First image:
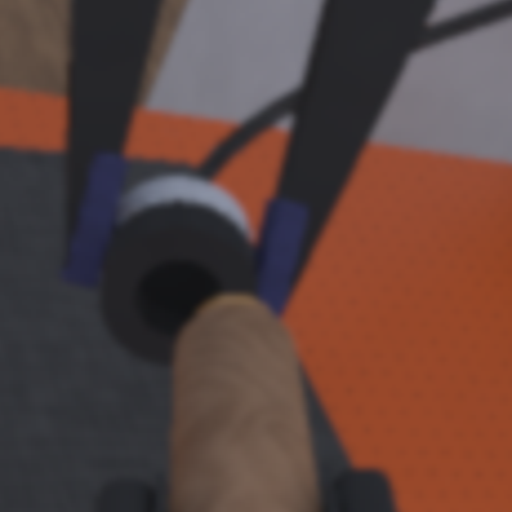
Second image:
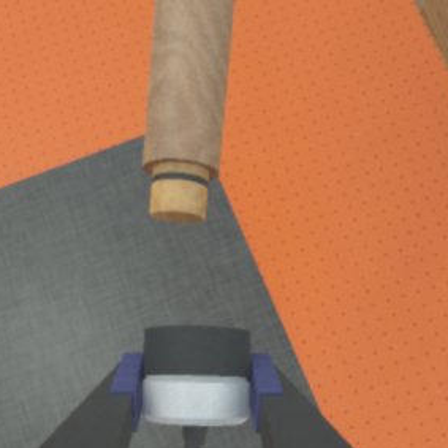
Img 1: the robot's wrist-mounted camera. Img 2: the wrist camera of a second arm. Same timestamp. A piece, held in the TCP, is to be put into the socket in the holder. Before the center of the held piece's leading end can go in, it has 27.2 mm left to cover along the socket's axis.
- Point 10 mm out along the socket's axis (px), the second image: [198, 294]
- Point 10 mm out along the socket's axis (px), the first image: [180, 325]
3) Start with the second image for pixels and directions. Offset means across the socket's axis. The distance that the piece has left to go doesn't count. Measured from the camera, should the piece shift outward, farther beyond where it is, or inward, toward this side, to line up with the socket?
Outward
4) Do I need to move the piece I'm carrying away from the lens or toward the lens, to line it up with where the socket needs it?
I need to move it away from the lens.
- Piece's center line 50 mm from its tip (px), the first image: [242, 470]
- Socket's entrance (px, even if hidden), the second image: [197, 331]
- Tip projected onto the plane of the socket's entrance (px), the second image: [174, 327]
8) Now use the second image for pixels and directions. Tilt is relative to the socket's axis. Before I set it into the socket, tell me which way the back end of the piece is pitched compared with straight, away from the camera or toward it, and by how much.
Toward the camera by 7°
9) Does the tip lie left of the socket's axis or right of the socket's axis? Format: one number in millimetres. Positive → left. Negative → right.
6.0
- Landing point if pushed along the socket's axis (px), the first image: [227, 259]
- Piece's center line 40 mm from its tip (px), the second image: [191, 46]
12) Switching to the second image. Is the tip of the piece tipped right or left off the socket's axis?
Left
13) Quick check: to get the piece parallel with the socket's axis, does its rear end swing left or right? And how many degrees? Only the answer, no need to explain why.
Left, 3 degrees
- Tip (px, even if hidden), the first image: [234, 333]
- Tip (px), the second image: [177, 217]
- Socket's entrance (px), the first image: [179, 299]
